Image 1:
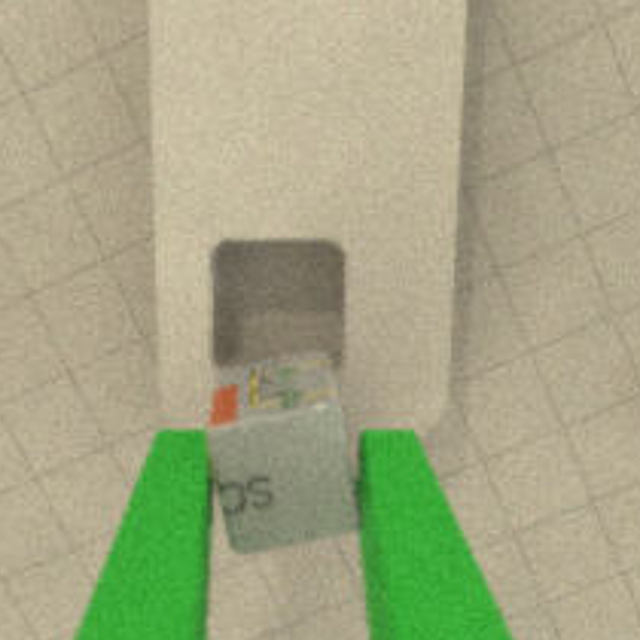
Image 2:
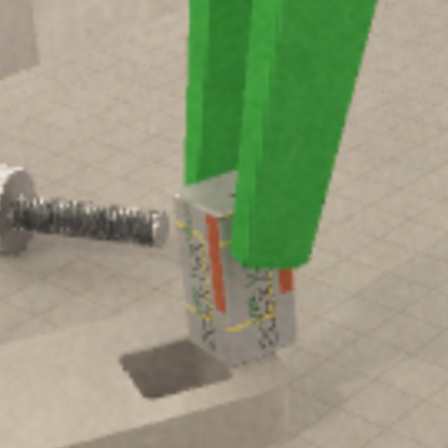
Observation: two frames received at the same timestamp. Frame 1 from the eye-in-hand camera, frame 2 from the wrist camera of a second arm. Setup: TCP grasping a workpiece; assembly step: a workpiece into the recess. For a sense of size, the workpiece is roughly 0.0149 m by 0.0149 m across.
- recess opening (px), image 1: (278, 309)
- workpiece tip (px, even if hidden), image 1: (281, 415)
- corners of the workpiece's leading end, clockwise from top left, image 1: (216, 374), (323, 351), (344, 455), (239, 476)
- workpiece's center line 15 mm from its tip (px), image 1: (283, 446)
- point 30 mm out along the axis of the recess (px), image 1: (264, 361)
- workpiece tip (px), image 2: (243, 341)
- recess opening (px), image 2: (174, 365)
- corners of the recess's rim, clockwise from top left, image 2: (116, 355), (201, 333), (235, 376), (146, 400)
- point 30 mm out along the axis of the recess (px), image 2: (161, 211)
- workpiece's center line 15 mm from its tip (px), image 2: (236, 265)
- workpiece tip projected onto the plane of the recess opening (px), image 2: (243, 346)
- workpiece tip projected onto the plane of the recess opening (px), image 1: (281, 413)

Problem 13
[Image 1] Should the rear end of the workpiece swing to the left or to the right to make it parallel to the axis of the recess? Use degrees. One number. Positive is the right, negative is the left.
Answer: -3

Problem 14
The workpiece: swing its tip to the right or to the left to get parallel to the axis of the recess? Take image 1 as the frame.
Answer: right

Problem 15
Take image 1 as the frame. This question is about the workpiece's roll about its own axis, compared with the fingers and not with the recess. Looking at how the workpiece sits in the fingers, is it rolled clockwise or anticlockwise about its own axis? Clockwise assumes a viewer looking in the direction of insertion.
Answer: anticlockwise

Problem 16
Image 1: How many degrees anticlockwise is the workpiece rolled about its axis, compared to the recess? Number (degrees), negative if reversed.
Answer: 12

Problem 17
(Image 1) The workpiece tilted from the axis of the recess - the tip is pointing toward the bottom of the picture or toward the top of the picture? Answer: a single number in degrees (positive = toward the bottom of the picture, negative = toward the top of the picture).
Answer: 1

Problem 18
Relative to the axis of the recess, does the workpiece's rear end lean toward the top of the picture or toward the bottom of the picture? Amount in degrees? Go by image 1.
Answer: 1° up

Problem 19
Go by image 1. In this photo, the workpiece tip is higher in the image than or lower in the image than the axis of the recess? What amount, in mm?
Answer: 13.5 mm lower

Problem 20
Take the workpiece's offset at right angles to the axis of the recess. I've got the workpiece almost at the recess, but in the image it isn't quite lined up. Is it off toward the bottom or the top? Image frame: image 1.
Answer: bottom

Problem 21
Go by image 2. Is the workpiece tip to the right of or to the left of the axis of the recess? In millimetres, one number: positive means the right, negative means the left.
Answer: 12.5

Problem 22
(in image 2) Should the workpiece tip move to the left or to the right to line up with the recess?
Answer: left
